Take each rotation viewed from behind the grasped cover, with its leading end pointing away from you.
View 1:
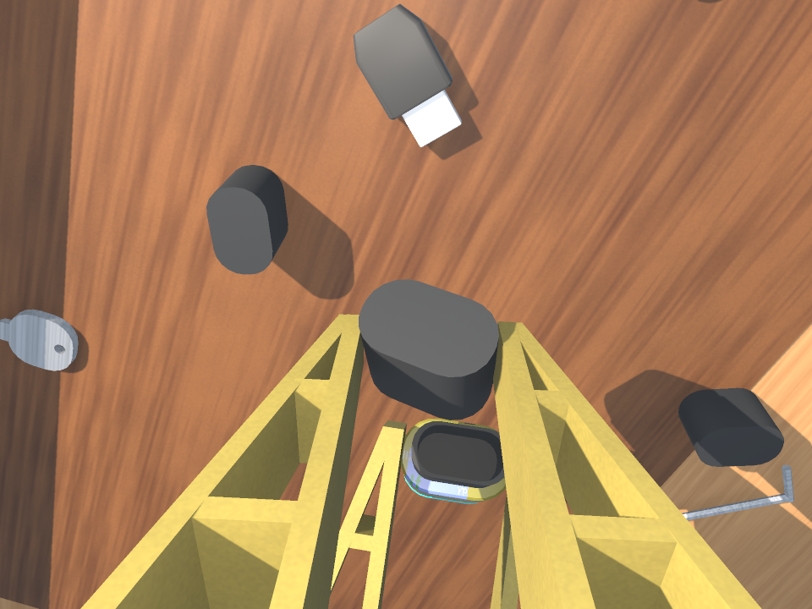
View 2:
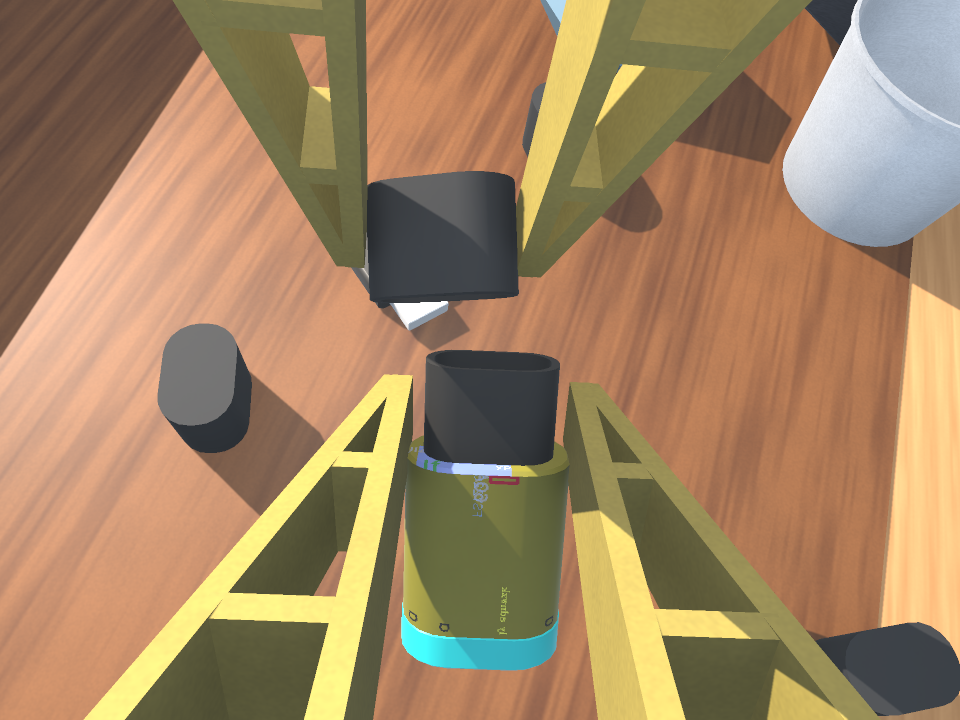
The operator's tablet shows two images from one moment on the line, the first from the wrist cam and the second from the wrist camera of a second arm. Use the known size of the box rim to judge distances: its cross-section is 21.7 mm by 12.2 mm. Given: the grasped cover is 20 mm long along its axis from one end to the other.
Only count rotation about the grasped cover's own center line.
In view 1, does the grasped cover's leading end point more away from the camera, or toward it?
away

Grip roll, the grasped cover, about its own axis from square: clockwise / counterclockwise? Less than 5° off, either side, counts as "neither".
clockwise
